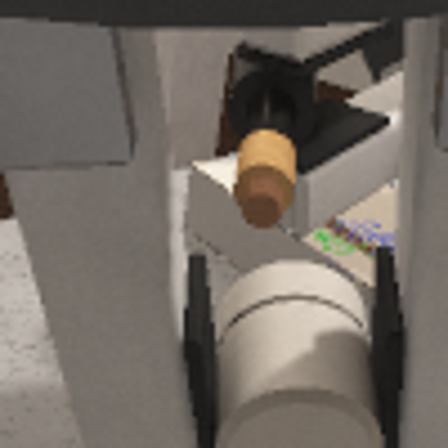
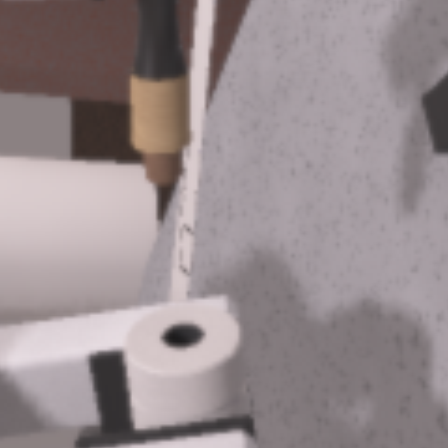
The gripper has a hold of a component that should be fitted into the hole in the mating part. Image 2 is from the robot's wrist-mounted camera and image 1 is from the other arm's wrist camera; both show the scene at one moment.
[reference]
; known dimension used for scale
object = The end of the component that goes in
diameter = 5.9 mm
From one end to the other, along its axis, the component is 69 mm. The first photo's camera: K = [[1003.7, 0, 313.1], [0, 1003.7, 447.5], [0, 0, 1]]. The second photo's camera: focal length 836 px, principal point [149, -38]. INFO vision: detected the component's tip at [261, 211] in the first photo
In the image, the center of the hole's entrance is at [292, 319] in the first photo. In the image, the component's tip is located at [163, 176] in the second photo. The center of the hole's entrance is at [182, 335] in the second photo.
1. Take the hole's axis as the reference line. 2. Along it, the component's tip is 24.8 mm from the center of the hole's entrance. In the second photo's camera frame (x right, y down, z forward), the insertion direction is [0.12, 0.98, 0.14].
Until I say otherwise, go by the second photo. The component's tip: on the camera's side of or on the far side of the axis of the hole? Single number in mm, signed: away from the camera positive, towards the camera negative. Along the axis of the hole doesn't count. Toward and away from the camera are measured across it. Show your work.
The second photo: tip at [163, 176], hole at [182, 335]
The first photo: tip at [261, 211], hole at [292, 319]
Let g be the gap along the axis, d the offset away from the second photo's camera, and s the offset to the right in the second photo
s ≈ 0.0 mm
In the second photo it looks 22.9 mm out along the axis: 0.85 g + 0.53 d = 22.9
In the first photo it looks -3.5 mm across the axis (right is positive): -1.0 d - 0.06 s = -3.5
Solving: g = 24.8 mm, d = 3.5 mm
Final answer: 3.5

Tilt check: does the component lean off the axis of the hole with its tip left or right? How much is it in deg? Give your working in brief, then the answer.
Tip at [163, 176]
20 mm back along its center line: [159, 54]
If it were straight, that would be at [148, 52]
The difference has a component of 10.1 px right
At about 6.55 px/mm, that's 10.1 / 6.55 = 1.5 mm
Its tail end leans asin(1.5 / 20) = 4° that way, so its tip points left
Final answer: Left, 4 deg
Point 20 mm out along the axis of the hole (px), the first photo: [287, 230]
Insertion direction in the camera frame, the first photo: [0.05, 0.72, -0.69]
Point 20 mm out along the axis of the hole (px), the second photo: [168, 215]
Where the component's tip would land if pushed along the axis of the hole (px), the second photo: [181, 322]
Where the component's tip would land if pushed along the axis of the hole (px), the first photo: [264, 320]

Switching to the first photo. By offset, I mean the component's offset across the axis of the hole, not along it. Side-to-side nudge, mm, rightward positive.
3.5 mm
